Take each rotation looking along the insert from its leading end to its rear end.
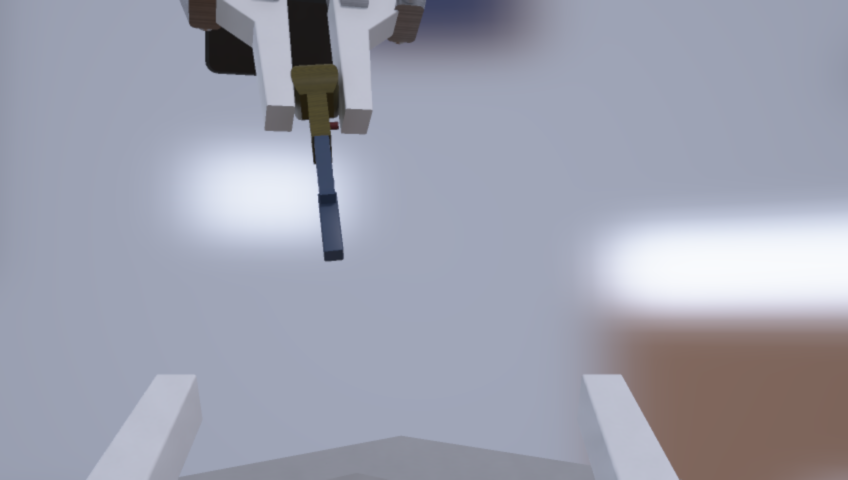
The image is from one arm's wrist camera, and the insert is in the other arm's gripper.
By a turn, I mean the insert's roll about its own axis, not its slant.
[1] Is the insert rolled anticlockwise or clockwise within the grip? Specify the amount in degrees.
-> anticlockwise, 9°
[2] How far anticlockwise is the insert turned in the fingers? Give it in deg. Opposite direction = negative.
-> 9
